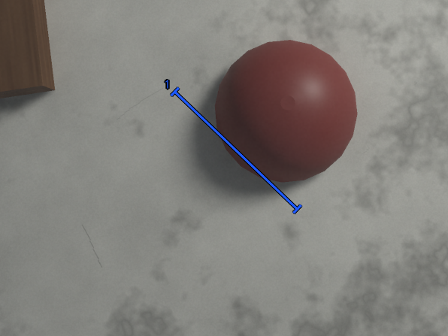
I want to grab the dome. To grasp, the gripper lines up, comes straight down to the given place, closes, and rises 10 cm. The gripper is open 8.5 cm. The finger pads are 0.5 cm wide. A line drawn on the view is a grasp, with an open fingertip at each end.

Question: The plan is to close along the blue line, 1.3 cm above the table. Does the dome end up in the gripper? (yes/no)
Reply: no
